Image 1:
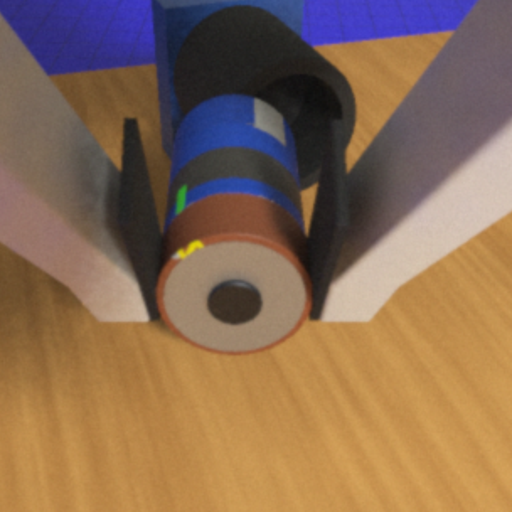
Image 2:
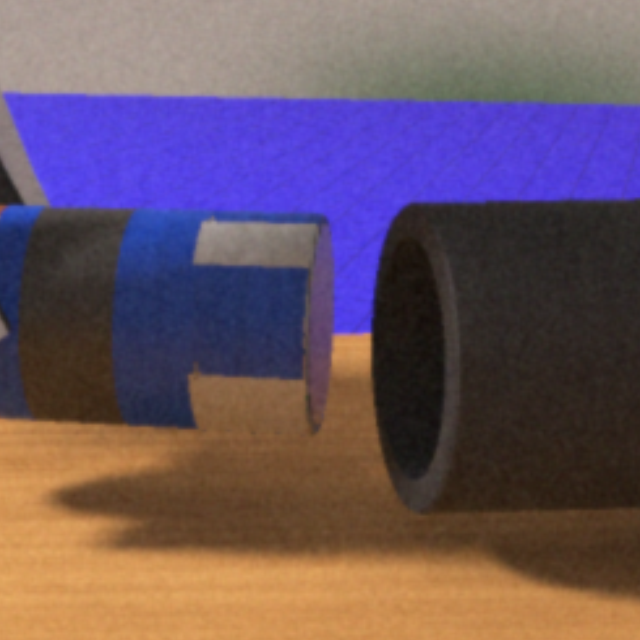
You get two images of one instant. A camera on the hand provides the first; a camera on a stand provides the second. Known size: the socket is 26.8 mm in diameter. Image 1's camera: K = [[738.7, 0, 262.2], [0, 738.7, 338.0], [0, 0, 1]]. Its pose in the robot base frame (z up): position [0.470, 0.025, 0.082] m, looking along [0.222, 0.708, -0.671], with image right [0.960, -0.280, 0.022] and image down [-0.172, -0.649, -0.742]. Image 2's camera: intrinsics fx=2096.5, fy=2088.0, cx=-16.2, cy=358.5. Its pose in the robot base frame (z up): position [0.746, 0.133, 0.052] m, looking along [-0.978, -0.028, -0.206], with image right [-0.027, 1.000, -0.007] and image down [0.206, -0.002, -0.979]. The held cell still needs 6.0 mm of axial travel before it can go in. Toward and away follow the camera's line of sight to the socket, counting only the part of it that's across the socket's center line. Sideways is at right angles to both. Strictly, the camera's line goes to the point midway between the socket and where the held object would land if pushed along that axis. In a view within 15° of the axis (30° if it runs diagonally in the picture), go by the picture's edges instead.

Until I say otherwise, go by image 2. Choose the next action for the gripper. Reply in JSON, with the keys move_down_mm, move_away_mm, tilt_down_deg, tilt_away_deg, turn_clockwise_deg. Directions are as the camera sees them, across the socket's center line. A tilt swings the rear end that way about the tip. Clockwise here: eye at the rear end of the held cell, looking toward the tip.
{"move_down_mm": 4.0, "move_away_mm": -15.2, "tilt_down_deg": 4, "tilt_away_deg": -20, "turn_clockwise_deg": 0}
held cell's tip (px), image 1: (234, 151)
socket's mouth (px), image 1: (290, 132)
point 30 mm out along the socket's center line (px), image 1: (350, 197)
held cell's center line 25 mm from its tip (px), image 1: (234, 216)
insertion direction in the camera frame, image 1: [-0.38, -0.63, 0.68]
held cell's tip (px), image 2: (322, 324)
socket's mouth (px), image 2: (409, 358)
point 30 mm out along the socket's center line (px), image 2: (136, 364)
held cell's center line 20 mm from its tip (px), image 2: (152, 318)
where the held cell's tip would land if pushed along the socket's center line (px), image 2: (373, 323)
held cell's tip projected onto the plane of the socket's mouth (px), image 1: (225, 139)
